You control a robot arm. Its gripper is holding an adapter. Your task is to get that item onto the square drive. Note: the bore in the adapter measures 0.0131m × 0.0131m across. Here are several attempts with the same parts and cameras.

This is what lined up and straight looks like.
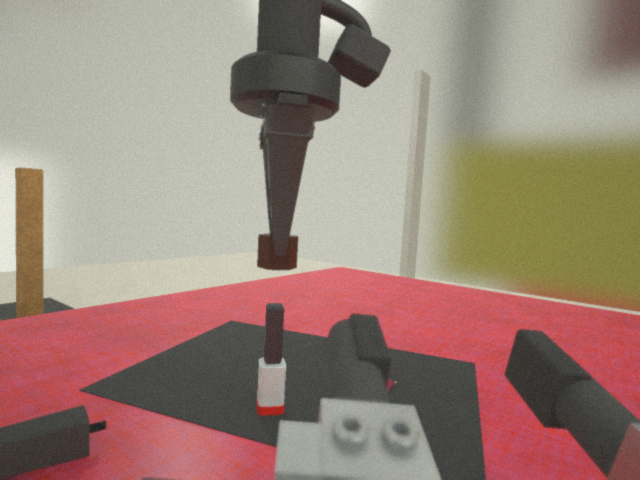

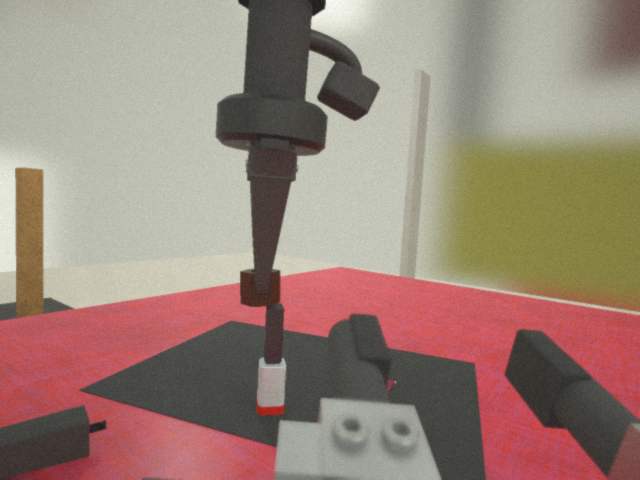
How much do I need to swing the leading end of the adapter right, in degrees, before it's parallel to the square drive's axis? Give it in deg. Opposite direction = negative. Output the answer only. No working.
-3

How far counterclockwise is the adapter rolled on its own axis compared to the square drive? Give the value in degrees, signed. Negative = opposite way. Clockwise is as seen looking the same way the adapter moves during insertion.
+1

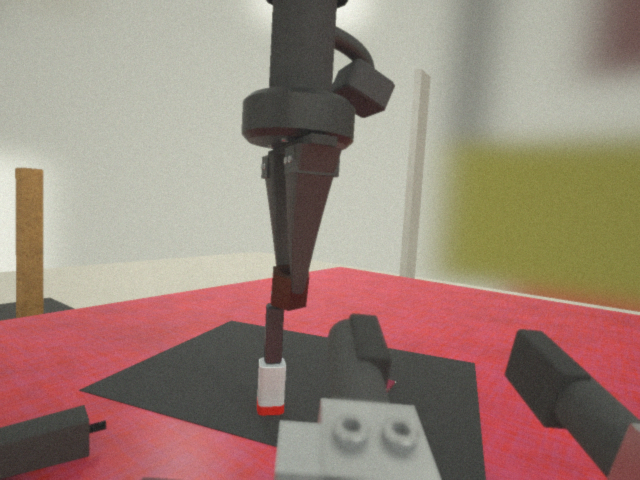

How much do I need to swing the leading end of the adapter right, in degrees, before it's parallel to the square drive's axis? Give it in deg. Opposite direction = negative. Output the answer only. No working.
+2

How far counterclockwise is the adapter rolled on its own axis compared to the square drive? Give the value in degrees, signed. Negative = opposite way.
+25

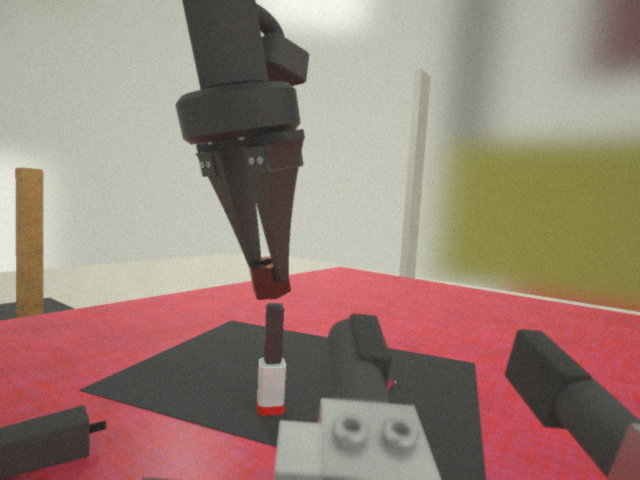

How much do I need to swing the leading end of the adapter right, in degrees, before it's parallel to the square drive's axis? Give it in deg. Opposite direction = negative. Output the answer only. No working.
-12

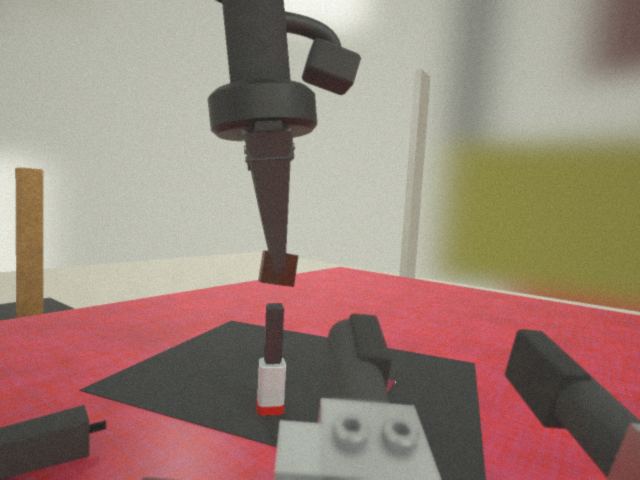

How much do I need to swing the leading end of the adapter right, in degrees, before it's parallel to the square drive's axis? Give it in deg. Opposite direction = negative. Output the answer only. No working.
+6

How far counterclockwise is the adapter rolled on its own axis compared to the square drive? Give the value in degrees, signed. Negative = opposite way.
-27

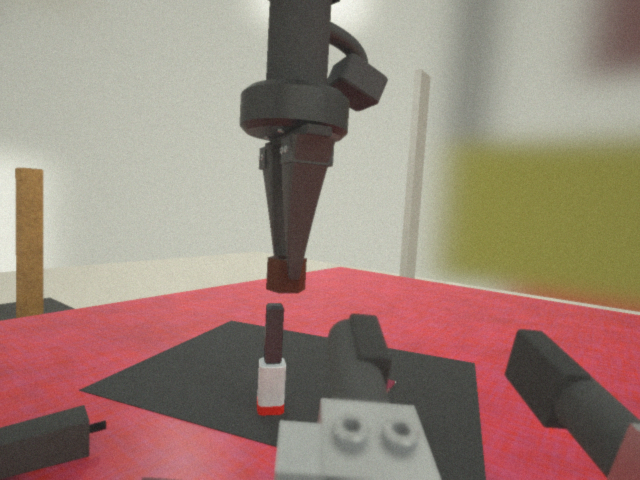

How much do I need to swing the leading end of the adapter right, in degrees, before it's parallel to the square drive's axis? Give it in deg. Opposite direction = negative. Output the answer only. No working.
0

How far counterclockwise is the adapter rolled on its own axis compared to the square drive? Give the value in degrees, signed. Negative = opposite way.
+2
